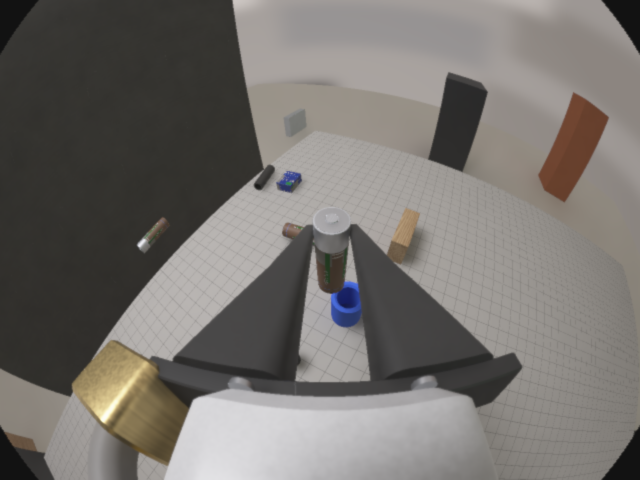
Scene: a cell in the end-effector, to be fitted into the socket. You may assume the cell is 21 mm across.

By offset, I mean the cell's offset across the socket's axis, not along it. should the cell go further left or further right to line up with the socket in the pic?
further right
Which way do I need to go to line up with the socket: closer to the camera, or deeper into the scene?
Deeper into the scene.
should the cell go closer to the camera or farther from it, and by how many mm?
farther from the camera, 9 mm
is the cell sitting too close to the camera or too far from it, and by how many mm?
too close to the camera, 9 mm
